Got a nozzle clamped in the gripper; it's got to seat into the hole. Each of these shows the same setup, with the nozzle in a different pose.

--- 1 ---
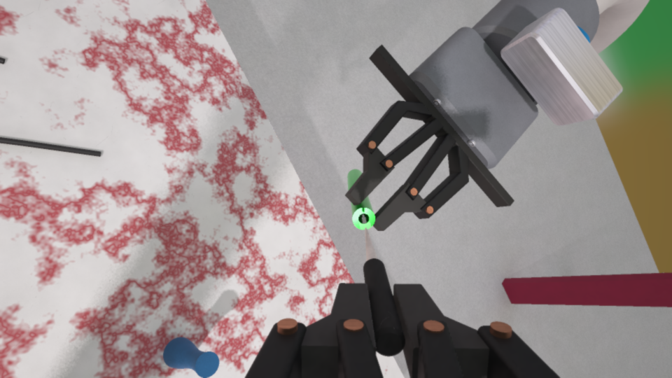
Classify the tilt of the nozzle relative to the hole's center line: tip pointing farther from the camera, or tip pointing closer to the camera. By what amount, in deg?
0.0 degrees
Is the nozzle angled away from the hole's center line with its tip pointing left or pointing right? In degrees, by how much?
0.0 degrees
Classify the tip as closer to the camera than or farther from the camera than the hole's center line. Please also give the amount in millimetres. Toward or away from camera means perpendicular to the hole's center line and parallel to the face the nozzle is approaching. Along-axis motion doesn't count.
0 mm
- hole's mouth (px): (363, 218)
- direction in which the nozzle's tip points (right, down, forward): [0.02, -0.18, 0.98]
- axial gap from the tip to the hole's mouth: 19 mm

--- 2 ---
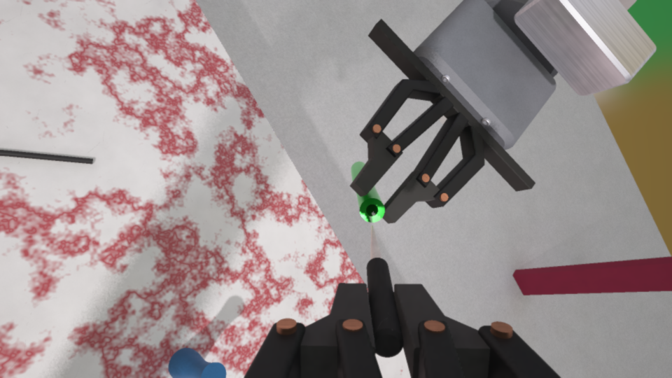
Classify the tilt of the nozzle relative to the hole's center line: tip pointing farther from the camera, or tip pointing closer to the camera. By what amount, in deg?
0.3 degrees closer
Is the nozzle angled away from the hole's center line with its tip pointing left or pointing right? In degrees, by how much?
2.3 degrees right
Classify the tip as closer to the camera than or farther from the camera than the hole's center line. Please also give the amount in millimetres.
8 mm farther
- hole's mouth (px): (372, 210)
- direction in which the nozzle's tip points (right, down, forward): [0.06, -0.19, 0.98]
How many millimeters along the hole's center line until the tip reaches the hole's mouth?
Unclear from nearly end-on: probably 0 to 15 mm. A look from the side would help.

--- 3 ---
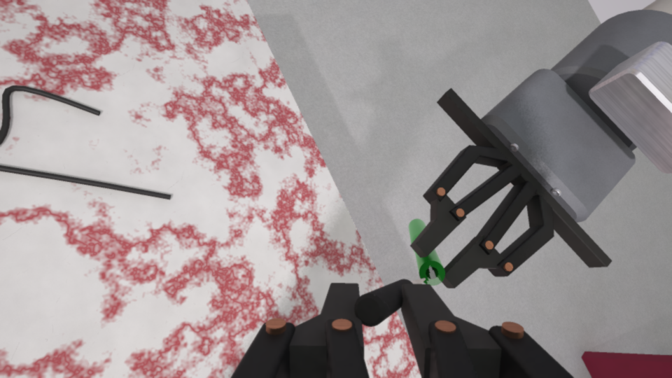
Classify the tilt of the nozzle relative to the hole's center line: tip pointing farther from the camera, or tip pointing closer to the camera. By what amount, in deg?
13.6 degrees farther
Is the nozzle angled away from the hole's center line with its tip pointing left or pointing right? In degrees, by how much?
8.2 degrees right
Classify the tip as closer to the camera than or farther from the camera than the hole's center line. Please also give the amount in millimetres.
1 mm farther
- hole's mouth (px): (432, 273)
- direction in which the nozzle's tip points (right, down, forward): [0.36, 0.15, 0.92]
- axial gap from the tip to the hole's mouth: 3 mm

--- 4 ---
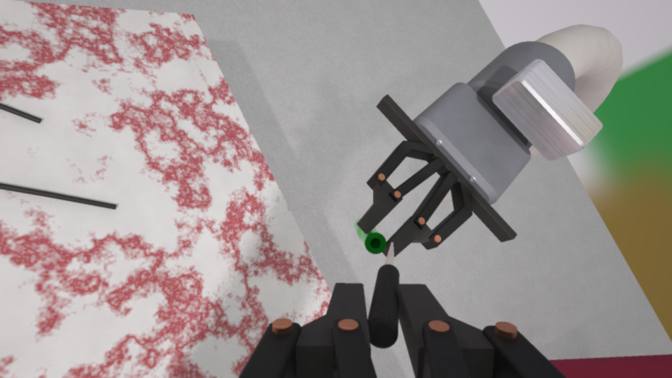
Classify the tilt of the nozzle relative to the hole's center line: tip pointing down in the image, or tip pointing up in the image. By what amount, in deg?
6.6 degrees up
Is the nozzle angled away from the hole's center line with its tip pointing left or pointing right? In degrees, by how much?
9.0 degrees right
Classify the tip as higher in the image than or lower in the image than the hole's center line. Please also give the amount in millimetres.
3 mm higher
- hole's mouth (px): (375, 243)
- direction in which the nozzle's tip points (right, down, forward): [0.18, -0.08, 0.98]
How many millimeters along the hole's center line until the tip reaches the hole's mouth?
Unclear from nearly end-on: probably 24 to 47 mm. A look from the side would help.

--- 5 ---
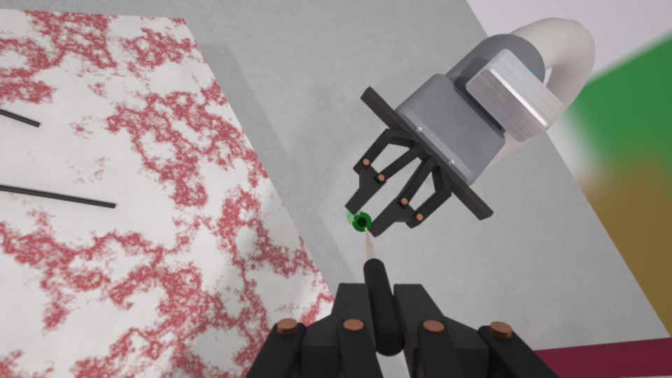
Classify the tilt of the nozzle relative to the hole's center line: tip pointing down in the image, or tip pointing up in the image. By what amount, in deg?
12.5 degrees up
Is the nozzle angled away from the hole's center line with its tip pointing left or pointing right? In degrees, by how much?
0.8 degrees right
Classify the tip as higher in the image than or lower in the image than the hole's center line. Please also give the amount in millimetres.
1 mm lower
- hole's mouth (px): (361, 222)
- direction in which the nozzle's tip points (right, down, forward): [0.02, -0.18, 0.98]
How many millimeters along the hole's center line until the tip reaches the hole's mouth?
Unclear from nearly end-on: probably 42 to 67 mm. A look from the side would help.

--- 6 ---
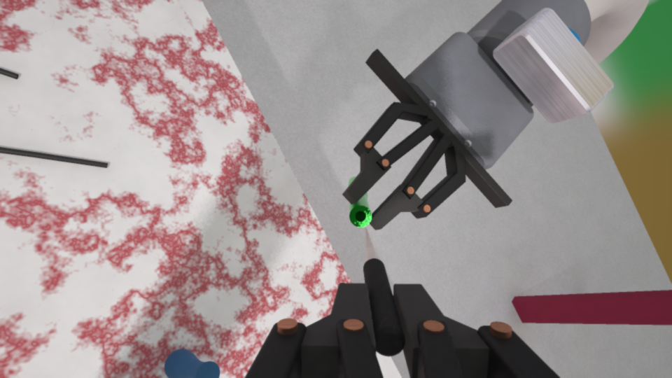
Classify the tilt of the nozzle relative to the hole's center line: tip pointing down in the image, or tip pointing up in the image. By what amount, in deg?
3.0 degrees up
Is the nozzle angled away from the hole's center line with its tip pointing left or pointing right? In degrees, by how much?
0.9 degrees left
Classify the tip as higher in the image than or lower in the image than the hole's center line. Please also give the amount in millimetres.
2 mm lower
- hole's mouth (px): (360, 216)
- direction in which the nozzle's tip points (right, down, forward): [0.02, -0.18, 0.98]
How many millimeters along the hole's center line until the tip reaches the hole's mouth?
Unclear from nearly end-on: probably 15 to 37 mm. A look from the side would help.
